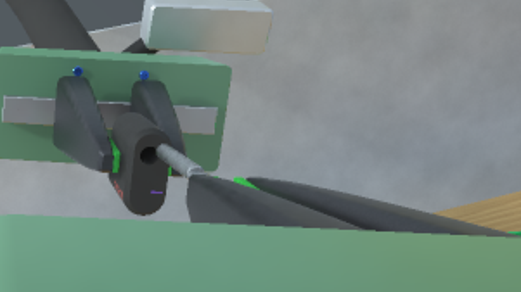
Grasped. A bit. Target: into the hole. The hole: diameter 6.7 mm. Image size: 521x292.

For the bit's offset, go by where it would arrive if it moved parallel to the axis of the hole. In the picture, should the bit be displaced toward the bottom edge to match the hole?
Yes
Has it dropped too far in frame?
No
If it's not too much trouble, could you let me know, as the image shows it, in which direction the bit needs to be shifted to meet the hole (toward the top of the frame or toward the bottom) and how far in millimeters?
Toward the bottom of the frame, 4 mm
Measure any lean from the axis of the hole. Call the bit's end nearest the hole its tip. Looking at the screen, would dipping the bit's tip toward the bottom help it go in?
No
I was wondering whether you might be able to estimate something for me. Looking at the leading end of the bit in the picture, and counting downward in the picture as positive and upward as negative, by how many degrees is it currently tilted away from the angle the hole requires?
+2°
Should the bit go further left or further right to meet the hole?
left
